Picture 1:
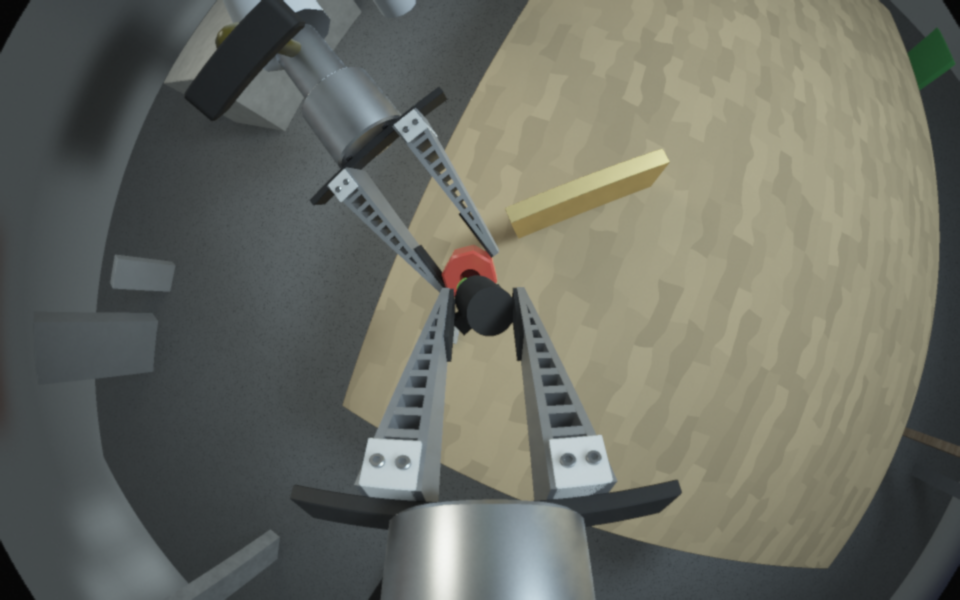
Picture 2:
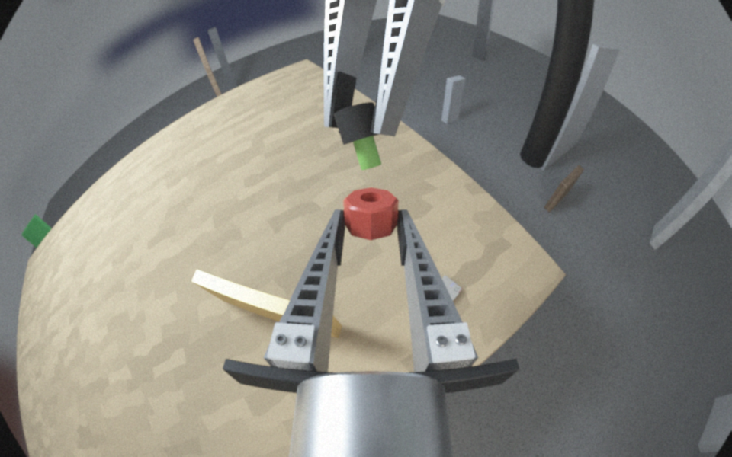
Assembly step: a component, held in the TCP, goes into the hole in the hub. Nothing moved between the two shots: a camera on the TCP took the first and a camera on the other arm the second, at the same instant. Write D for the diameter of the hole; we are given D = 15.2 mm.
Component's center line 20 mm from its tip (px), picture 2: [362, 137]
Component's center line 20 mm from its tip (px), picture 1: [478, 299]
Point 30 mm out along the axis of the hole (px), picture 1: [468, 294]
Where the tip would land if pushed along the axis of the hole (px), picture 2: [371, 198]
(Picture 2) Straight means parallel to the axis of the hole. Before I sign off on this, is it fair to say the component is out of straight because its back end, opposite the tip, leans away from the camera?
Yes
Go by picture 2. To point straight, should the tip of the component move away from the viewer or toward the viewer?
away
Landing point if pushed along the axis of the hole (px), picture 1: [468, 277]
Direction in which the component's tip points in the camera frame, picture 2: [0.28, 0.91, 0.30]
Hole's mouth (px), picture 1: [470, 279]
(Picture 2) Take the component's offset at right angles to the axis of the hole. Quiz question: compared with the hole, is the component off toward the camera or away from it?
Toward it
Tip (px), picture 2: [371, 167]
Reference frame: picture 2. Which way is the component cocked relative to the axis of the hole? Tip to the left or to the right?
Right
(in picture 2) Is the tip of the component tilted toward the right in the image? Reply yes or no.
yes
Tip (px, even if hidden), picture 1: [466, 288]
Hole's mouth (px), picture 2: [371, 197]
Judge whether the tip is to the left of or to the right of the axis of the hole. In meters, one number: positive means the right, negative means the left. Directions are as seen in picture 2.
0.000
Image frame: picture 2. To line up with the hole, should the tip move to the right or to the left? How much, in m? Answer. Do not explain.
0.000 m
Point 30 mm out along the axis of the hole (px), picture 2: [371, 155]
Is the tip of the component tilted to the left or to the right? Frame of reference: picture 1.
The tip is tilted to the left.
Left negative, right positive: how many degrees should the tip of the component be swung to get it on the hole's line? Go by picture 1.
21°
